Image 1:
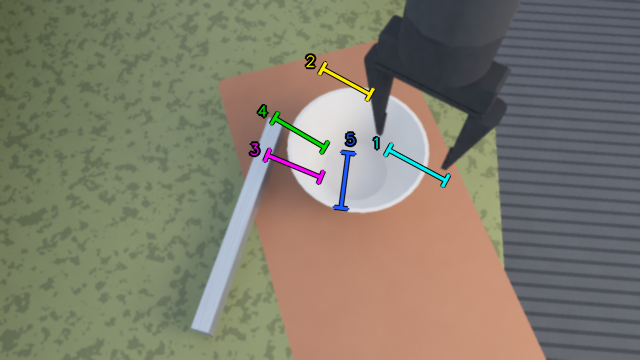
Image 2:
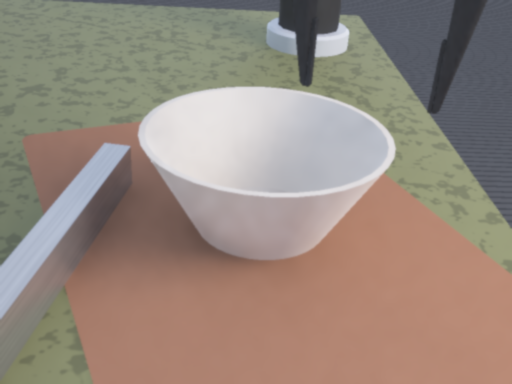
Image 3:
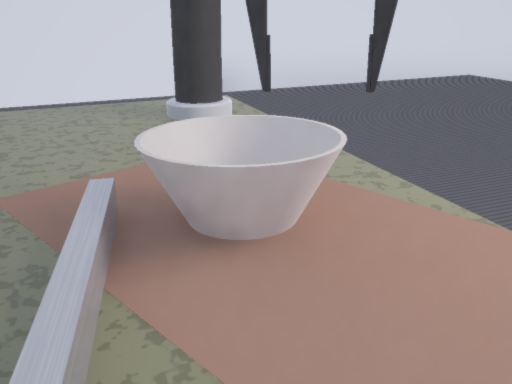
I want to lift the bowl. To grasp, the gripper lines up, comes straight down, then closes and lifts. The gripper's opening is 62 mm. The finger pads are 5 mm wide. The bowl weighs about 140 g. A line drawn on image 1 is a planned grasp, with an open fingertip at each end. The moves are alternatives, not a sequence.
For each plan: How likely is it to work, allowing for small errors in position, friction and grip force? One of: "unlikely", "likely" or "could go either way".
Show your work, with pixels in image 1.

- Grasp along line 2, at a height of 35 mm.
Open fingertips: (322, 68) and (370, 94)
Way in: clear.
Between the pads: nothing. They close 8 mm to the side of it.
Answer: unlikely

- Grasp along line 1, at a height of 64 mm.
Open fingertips: (388, 149) and (445, 180)
Way in: clear.
Between the pads: nothing. They close 6 mm short of it.
Answer: unlikely
